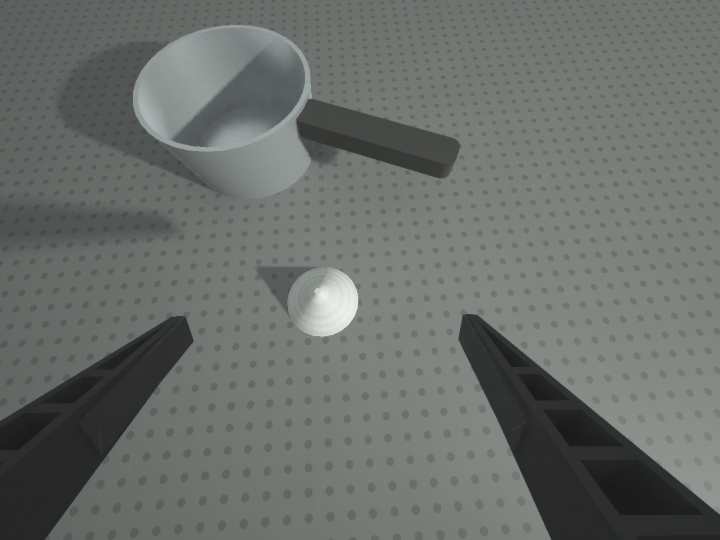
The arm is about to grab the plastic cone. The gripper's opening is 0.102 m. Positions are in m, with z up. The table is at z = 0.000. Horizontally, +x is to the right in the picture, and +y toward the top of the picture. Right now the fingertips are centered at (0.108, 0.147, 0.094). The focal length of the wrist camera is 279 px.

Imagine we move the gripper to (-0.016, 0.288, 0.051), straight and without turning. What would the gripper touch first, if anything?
The pan

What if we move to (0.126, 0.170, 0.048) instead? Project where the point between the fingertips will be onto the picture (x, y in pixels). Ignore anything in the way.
(367, 296)

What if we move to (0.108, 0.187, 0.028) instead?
(340, 278)

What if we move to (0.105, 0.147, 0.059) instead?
(326, 337)

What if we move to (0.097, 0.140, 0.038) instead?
(317, 354)

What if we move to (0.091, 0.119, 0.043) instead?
(300, 395)

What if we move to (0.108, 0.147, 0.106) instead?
(320, 323)

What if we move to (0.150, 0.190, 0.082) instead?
(420, 237)
